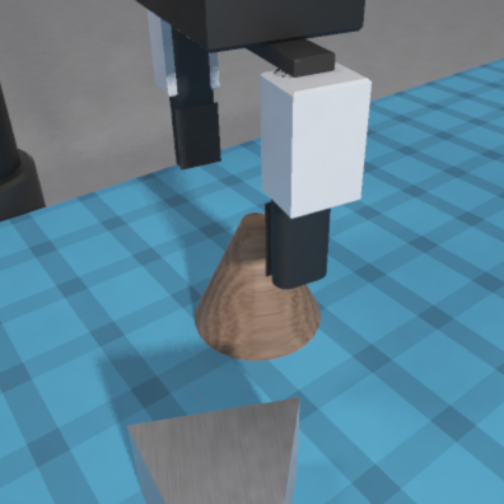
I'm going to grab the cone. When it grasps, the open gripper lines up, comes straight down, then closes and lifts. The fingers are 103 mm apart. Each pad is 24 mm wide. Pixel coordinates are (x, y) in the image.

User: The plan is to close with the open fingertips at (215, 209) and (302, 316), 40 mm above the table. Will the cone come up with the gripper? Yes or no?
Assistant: Yes
